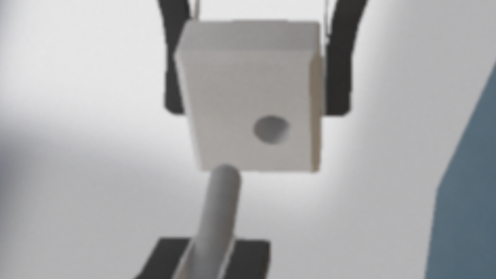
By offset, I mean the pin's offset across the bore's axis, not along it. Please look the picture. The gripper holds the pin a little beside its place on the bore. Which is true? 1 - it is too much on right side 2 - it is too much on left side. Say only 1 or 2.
2

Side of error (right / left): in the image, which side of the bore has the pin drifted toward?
Left

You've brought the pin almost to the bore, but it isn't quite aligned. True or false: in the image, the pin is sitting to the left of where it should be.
True

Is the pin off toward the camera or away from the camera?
toward the camera

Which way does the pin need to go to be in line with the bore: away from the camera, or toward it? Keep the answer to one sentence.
It needs to go away from the camera.

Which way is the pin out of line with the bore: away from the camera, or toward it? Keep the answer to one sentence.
It is out of line toward the camera.
